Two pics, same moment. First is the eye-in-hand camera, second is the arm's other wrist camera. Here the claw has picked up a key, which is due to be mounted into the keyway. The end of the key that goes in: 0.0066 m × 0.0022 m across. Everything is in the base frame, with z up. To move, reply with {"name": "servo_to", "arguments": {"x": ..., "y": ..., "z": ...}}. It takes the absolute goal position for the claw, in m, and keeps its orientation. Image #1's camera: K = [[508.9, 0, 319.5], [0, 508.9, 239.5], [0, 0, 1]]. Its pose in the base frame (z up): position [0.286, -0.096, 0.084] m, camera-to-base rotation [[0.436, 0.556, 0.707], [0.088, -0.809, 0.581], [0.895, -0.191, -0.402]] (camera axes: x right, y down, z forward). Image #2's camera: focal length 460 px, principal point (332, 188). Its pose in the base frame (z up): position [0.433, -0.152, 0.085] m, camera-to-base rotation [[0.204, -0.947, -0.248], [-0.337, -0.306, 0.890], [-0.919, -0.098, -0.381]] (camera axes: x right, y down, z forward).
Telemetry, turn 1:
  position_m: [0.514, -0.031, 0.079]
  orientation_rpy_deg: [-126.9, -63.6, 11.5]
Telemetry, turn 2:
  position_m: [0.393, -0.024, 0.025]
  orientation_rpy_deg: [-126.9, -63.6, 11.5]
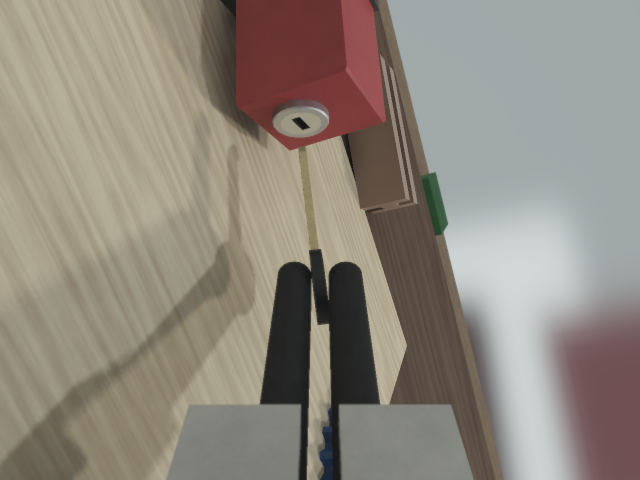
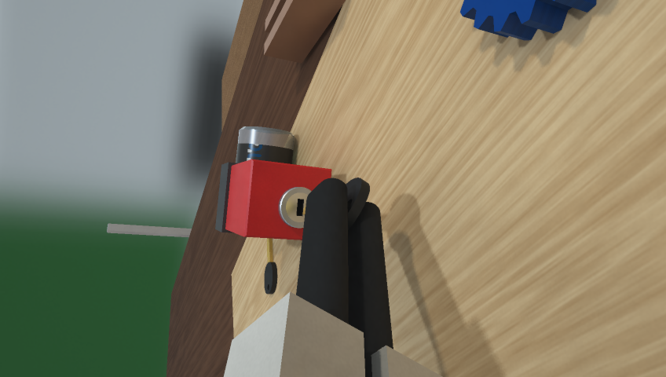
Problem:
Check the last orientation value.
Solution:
[-126.9, -63.6, 11.5]

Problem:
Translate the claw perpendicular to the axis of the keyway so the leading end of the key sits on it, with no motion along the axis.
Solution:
{"name": "servo_to", "arguments": {"x": 0.393, "y": -0.024, "z": 0.025}}
